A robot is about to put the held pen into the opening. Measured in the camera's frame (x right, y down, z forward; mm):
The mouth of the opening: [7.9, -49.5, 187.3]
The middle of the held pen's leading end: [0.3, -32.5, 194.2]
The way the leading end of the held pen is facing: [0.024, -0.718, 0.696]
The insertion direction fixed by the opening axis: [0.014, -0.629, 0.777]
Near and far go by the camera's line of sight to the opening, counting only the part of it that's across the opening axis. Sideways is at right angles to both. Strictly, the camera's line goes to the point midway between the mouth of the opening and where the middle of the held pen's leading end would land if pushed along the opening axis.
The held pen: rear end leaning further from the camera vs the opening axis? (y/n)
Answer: Yes

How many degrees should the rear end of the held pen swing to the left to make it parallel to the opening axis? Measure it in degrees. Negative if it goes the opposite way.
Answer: -1

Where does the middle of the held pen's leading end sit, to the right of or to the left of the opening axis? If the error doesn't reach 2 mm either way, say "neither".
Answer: Left

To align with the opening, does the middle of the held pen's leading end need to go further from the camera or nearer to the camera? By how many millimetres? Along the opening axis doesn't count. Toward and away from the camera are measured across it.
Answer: Nearer, 17.3 mm
